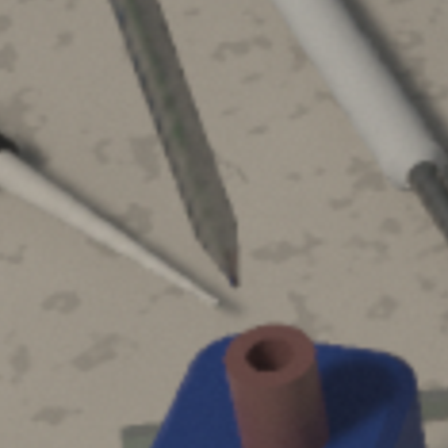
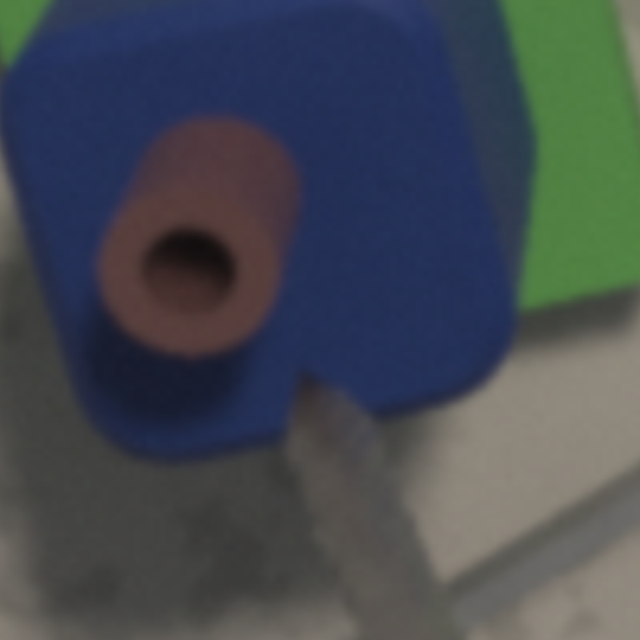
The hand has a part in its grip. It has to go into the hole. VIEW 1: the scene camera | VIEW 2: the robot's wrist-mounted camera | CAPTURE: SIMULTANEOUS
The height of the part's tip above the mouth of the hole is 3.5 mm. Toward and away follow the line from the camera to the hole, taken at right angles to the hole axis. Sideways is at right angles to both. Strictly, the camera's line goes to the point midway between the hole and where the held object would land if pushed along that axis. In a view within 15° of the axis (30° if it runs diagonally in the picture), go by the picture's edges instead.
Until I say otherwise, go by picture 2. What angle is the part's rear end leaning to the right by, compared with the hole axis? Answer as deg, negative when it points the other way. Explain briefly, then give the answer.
Tip at (304, 375)
20 mm back along its center line: (382, 567)
If it were straight, that would be at (263, 526)
The difference has a component of 126.5 px to the right
At about 20.52 px/mm, that's 126.5 / 20.52 = 6.2 mm
Its rear end leans asin(6.2 / 20) = 18° that way, so its tip points to the left
Final answer: 18

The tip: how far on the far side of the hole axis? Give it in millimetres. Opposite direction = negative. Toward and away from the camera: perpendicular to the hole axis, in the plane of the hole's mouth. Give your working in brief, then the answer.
Picture 2: tip at (304, 375), hole at (189, 271)
Picture 1: tip at (236, 286), hole at (269, 355)
Let g be the gap along the axis, d the offset away from picture 2's camera, and s the offset to the right in picture 2
s ≈ 7.6 mm
In picture 2 it looks 3.2 mm out along the axis: 0.36 g + 0.93 d - 0.05 s = 3.2
In picture 1 it looks 7.8 mm out along the axis: 0.72 g + 0.38 d + 0.58 s = 7.8
Solving: g = 3.4 mm, d = 2.5 mm
Final answer: 2.5

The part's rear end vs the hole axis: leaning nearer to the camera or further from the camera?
Further
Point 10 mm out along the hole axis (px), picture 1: (256, 286)
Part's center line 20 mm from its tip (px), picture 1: (177, 122)
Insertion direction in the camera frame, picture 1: [0.01, 0.69, 0.73]
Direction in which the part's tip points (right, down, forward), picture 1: [0.21, 0.83, 0.52]
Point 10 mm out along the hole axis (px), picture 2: (163, 337)
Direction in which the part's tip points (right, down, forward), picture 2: [-0.36, -0.40, 0.84]
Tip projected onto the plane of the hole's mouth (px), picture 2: (310, 351)
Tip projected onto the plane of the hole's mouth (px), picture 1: (241, 310)
